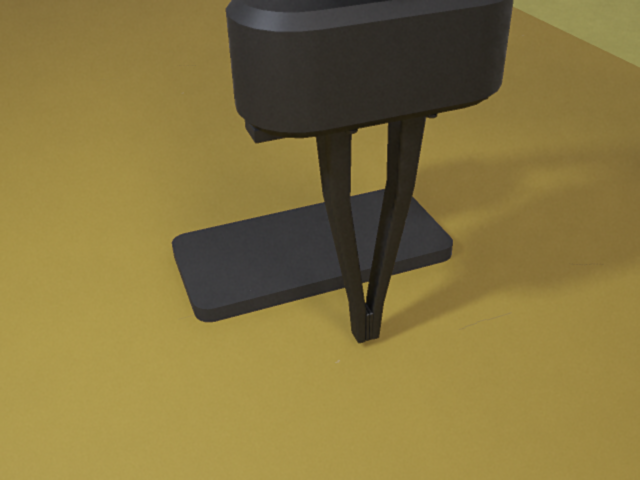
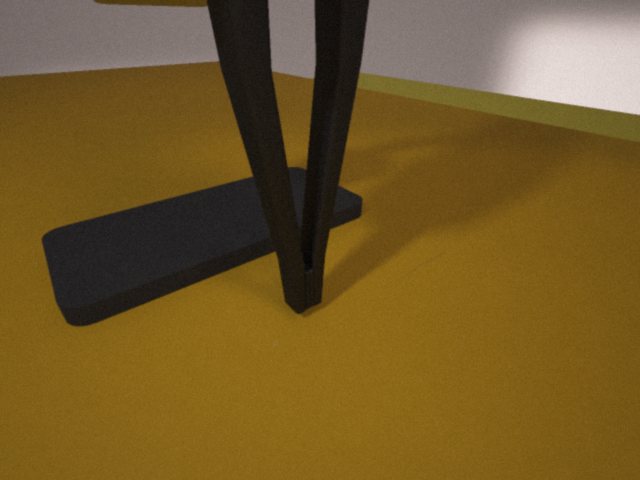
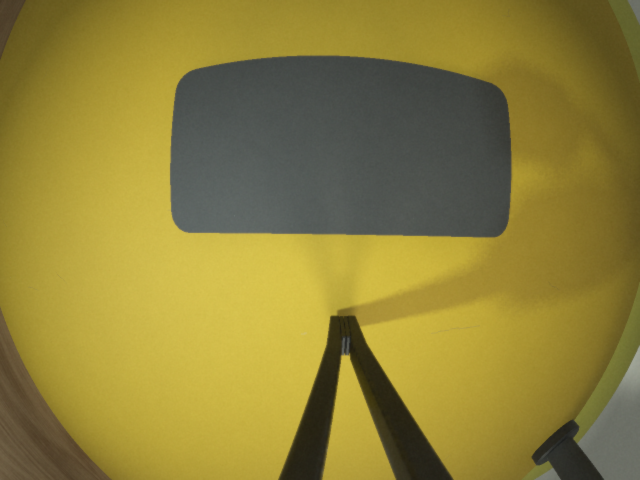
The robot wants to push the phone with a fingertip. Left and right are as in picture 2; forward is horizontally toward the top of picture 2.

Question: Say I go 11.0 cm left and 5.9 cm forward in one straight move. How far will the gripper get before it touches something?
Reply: About 4.3 cm
